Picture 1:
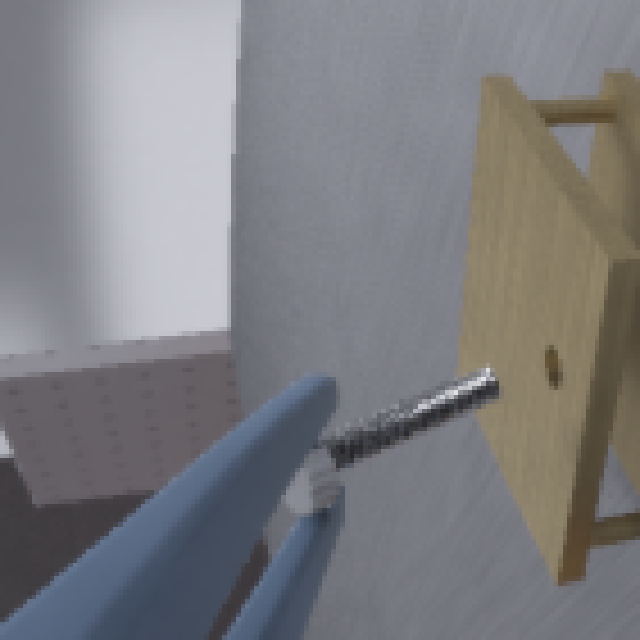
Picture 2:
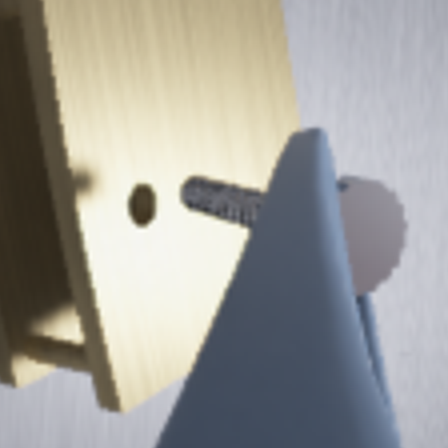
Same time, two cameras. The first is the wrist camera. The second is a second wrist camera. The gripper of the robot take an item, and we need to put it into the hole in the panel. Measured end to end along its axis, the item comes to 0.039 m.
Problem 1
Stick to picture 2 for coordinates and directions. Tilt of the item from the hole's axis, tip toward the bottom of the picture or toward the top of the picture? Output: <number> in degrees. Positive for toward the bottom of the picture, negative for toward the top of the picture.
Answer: -8
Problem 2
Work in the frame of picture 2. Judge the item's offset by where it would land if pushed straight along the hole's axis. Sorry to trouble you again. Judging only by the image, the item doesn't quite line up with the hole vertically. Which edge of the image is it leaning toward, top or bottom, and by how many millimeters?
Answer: Top, 2.2 mm
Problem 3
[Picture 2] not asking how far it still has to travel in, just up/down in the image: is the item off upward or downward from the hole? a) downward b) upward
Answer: b
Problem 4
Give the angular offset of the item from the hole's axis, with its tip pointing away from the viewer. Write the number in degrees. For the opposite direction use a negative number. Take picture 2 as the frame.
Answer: 19
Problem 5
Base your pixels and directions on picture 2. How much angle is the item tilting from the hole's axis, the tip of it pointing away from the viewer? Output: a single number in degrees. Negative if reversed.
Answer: 19
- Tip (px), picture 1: (491, 383)
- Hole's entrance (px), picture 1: (553, 367)
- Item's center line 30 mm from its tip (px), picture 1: (336, 450)
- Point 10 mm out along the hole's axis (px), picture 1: (495, 376)
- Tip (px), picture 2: (194, 192)
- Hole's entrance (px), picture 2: (142, 204)
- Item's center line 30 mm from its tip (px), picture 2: (318, 226)
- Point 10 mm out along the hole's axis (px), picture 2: (192, 207)
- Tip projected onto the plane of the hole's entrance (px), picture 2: (143, 190)
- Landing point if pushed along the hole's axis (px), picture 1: (550, 374)
